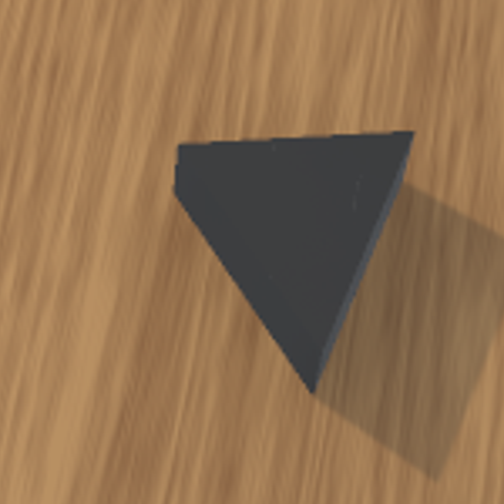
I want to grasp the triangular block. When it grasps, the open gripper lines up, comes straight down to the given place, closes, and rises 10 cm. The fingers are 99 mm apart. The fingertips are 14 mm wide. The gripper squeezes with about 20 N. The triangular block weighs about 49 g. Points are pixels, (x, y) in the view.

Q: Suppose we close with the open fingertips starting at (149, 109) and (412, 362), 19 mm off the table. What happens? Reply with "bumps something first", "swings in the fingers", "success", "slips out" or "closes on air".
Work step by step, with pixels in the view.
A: Way in: clear.
The fingers overlap it by 10 mm from their tips.
Width at the pads: 62 mm
Once gripped, the pads press on it about 15° from head-on.
Weight: about 49 g
Center of mass: (300, 231), 9 mm horizontally from the middle of where it's gripped
The pads can hold that.
Answer: success
